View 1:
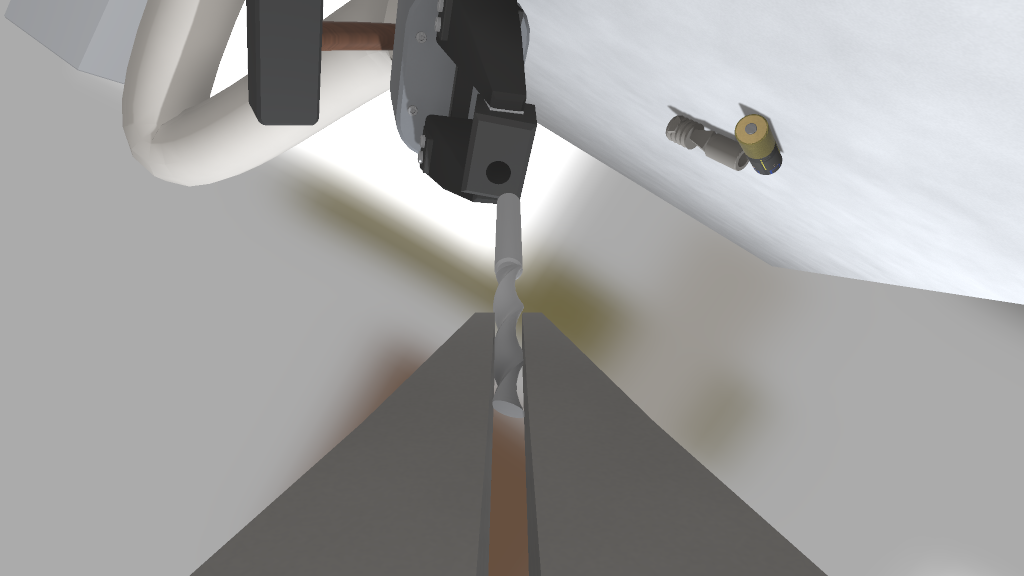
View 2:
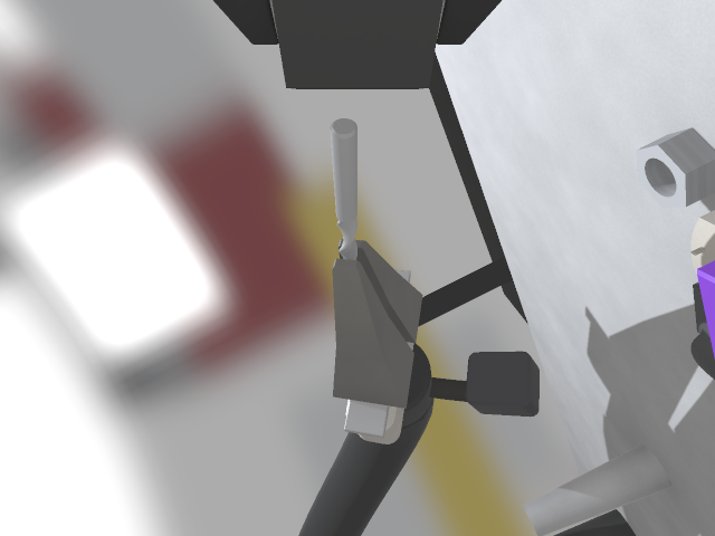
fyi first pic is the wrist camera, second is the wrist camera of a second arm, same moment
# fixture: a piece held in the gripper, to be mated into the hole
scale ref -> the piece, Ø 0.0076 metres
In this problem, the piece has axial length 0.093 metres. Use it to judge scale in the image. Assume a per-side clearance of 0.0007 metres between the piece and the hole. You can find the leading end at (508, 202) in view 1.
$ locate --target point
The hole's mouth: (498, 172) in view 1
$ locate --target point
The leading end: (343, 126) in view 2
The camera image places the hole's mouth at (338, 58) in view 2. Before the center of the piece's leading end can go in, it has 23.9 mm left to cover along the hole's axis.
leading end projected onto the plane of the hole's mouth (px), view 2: (341, 47)
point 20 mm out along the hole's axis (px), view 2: (341, 124)
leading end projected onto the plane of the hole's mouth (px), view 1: (508, 173)

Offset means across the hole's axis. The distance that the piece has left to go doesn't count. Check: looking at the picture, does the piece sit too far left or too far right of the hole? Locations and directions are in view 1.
Too far right

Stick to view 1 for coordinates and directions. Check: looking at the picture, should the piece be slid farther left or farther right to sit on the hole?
Farther left
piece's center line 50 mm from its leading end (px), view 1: (508, 287)
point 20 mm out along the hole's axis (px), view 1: (497, 196)
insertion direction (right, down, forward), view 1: [0.00, -0.53, 0.85]
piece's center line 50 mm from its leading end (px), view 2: (347, 227)
